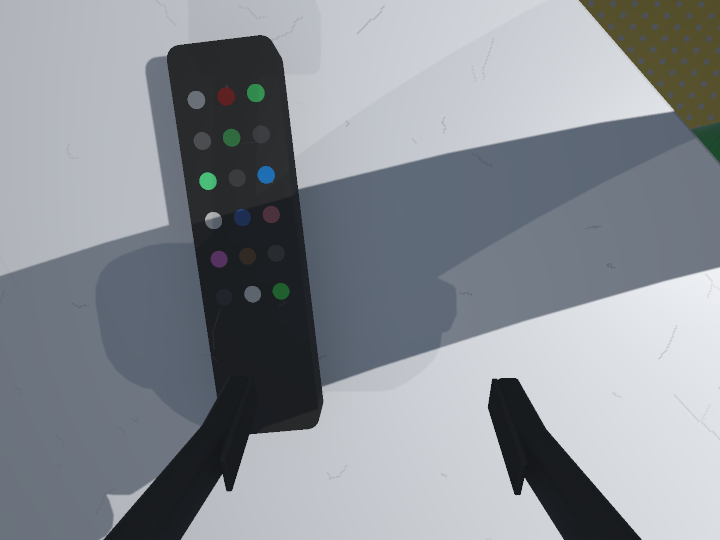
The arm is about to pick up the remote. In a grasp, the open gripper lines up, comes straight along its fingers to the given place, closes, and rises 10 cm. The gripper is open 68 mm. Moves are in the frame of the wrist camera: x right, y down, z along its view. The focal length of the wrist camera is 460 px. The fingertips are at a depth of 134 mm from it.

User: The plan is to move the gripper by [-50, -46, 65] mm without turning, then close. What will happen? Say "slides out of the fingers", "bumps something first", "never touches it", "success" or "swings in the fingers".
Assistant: success

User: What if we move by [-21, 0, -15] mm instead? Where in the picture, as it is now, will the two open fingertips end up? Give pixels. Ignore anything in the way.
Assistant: [161, 406] and [422, 408]

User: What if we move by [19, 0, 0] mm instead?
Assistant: [321, 390] and [555, 392]

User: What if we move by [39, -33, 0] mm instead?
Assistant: [388, 279] and [623, 280]

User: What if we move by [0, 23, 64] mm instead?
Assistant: [289, 406] and [447, 407]

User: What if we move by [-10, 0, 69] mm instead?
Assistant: [268, 350] and [422, 350]

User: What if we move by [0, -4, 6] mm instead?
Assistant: [261, 371] and [483, 372]

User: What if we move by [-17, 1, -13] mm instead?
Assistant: [180, 407] and [437, 409]

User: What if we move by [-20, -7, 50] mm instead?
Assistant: [233, 340] and [402, 341]
